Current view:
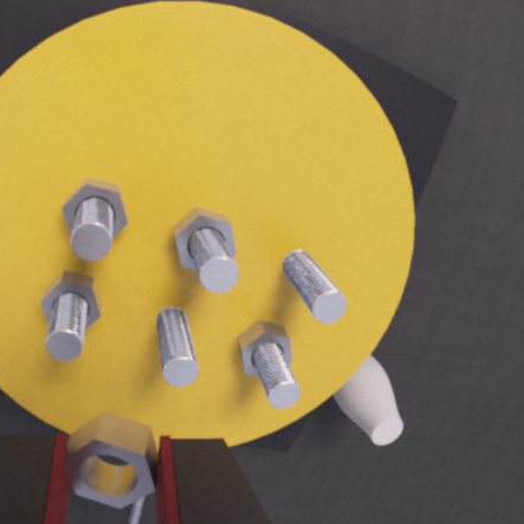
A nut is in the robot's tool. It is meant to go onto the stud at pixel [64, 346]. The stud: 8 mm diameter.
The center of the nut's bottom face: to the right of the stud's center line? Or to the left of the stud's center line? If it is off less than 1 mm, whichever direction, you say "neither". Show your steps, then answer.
Leading end at (116, 446), stud at (64, 346)
Gap along the axis ≈ 29.4 mm
Pushed straight on, it lands at (117, 348)
Its miss has a component of 53.2 px to the right
Scale that way ≈ 4.86 px/mm
Offset = 53.2 / 4.86 = 10.9 mm
Answer: right
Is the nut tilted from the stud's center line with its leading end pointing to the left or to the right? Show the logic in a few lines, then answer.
Leading end at (116, 446)
10 mm back along its center line: (104, 491)
If it were straight, that would be at (116, 492)
The difference has a component of 12.2 px to the left
At about 6.93 px/mm, that's 12.2 / 6.93 = 1.8 mm
Its tail end leans asin(1.8 / 10) = 10° that way, so its leading end points to the right
Answer: right
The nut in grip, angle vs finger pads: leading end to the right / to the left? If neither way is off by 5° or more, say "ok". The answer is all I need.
right
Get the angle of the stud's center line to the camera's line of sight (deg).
32
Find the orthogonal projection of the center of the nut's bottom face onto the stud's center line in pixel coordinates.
(47, 443)
